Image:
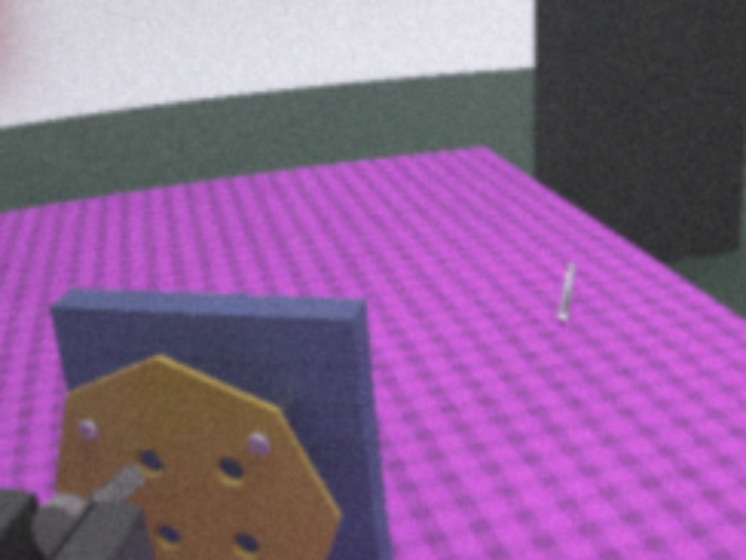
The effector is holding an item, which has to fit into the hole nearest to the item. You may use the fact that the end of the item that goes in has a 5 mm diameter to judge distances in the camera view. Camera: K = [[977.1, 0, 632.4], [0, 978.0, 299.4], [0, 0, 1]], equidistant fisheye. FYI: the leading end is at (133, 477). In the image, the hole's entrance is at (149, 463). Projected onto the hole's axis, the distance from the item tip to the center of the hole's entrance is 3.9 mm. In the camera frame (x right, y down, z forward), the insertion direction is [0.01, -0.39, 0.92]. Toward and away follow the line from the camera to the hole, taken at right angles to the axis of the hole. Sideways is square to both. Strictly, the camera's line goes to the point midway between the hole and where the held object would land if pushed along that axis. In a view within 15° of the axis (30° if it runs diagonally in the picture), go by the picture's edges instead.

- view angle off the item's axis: 37°
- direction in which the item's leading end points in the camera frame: [0.01, -0.20, 0.98]
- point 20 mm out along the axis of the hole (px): (105, 521)
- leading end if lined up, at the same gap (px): (141, 474)
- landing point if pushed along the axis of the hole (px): (141, 466)
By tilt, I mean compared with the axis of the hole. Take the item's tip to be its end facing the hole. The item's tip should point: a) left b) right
a
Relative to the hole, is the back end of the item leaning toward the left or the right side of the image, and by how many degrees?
Toward the left side, 8 degrees
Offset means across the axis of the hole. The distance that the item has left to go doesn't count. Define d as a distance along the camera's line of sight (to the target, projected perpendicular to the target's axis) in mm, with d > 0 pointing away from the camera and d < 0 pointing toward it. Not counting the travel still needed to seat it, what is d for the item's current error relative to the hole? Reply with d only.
2
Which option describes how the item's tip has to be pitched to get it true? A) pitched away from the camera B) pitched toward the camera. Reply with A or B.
B
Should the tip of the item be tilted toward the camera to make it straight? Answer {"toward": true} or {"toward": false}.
{"toward": true}
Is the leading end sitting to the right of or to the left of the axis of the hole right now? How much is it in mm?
left, 1 mm
